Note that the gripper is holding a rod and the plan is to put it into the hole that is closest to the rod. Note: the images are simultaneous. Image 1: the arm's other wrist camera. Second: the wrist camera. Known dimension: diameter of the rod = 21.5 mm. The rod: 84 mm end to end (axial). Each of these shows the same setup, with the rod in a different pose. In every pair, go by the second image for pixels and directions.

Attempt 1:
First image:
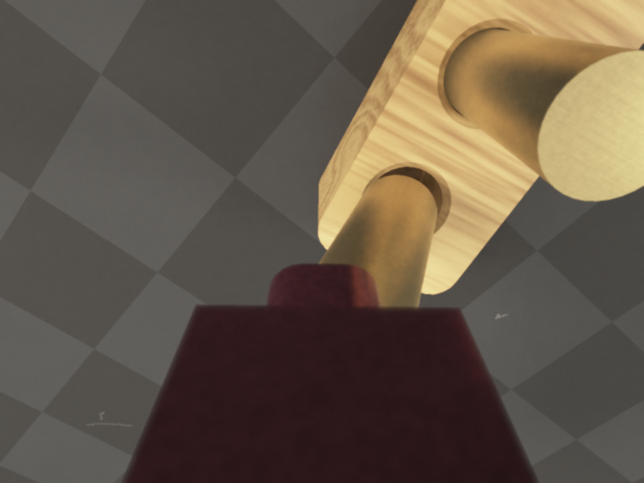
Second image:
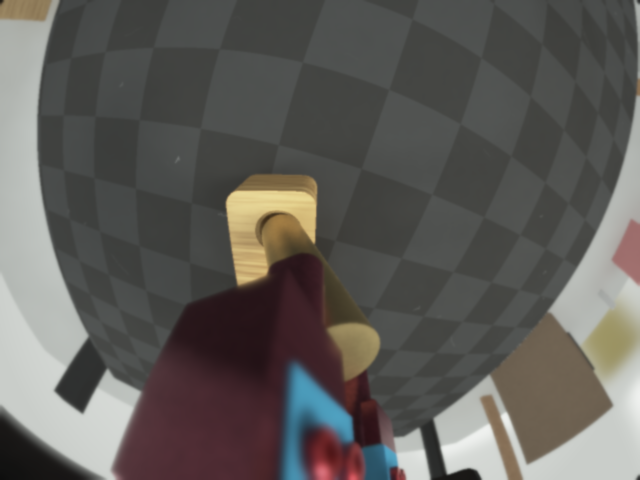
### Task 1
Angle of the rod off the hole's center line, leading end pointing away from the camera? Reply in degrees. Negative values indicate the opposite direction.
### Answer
12

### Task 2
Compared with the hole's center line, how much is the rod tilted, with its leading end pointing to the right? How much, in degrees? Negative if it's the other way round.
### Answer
-13

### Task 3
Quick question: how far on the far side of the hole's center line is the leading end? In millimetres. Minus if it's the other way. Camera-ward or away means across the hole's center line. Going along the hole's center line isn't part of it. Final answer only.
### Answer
-2.0

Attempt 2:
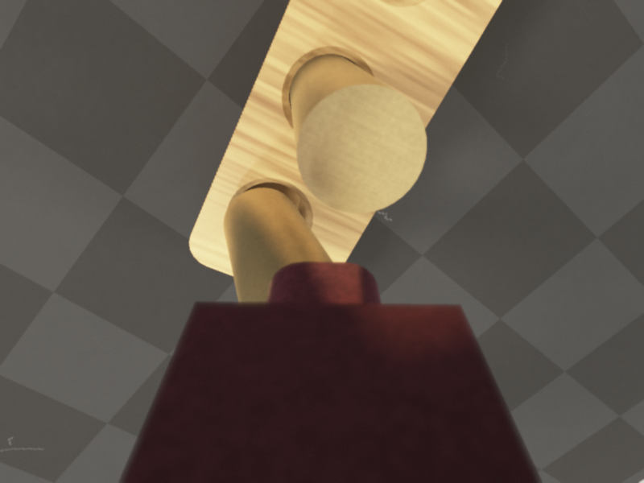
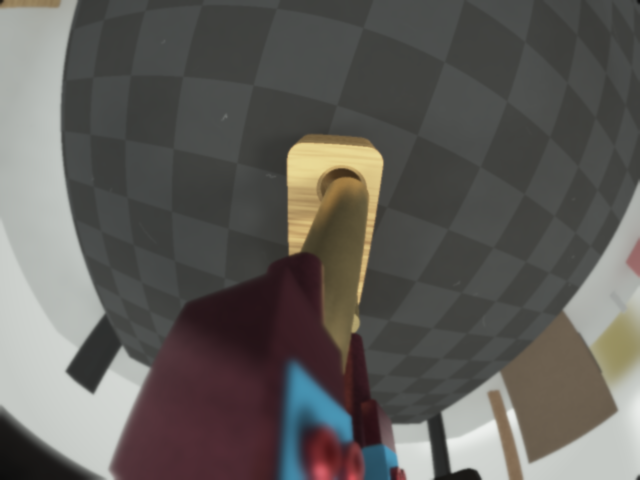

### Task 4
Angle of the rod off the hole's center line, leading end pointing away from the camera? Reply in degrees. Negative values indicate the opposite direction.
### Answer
-6

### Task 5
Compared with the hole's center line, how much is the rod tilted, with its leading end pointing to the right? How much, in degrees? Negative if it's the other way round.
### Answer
10

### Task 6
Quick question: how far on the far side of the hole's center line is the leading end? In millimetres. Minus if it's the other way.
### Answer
1.4

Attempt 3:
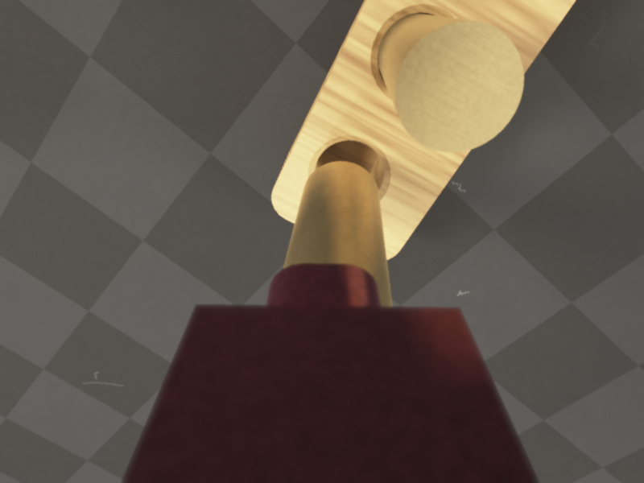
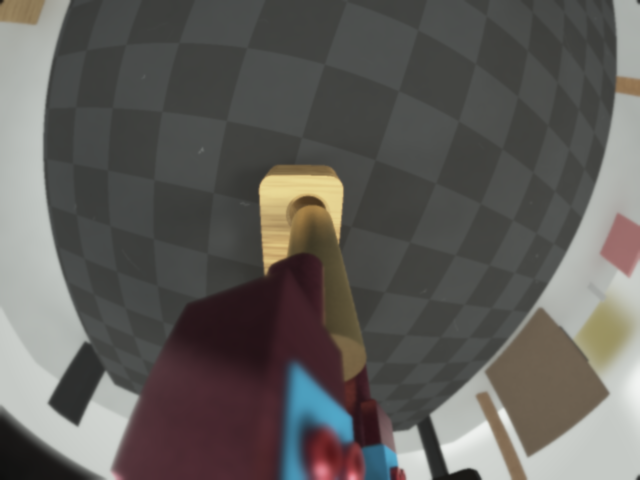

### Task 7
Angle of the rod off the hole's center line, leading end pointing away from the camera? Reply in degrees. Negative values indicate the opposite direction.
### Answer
1

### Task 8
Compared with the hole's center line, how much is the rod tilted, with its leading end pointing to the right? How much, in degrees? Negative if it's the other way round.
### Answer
0

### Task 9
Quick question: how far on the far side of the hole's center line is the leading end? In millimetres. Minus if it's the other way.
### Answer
-0.9

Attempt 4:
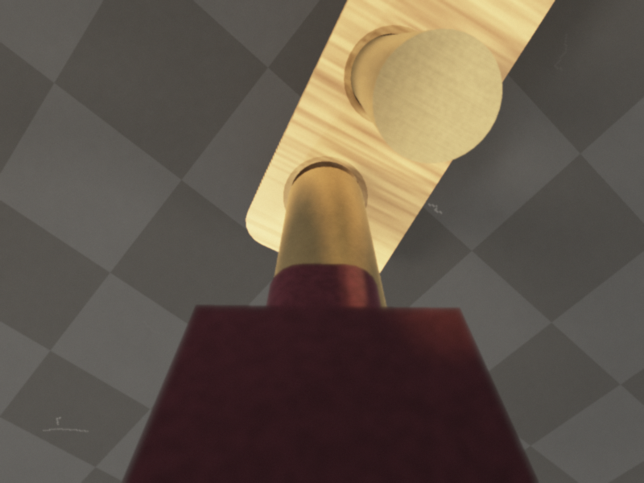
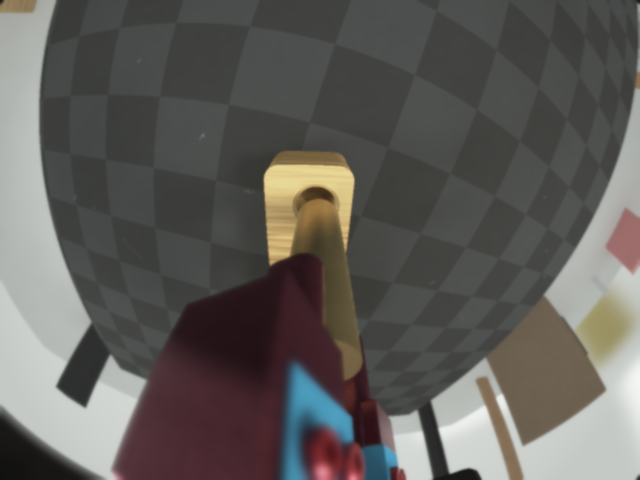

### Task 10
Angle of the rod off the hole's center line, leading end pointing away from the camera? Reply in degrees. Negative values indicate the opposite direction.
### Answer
4

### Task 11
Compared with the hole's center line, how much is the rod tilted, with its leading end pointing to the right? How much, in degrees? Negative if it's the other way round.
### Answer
2

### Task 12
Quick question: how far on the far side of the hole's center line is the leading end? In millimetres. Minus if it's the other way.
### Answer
2.0
